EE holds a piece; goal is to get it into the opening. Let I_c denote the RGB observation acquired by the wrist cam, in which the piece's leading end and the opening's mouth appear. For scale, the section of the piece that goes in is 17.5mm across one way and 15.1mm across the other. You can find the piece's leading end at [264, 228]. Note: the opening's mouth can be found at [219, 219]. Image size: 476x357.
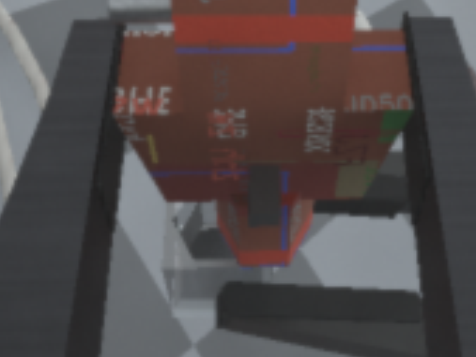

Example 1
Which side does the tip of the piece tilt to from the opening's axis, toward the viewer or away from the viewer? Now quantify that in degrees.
2 degrees toward
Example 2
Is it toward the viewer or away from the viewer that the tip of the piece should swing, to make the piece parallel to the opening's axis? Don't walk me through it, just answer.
Away
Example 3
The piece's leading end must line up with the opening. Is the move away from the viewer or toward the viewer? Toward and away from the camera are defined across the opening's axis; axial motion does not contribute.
Away
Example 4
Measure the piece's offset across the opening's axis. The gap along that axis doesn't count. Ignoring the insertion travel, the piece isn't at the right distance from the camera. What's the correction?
Move it farther from the camera.
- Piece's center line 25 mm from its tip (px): [264, 166]
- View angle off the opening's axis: 21 degrees
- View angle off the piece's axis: 23 degrees
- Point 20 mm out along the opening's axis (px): [214, 176]
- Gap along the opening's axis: 7.0 mm
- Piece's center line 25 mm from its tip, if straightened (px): [264, 172]
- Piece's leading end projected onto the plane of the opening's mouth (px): [264, 242]
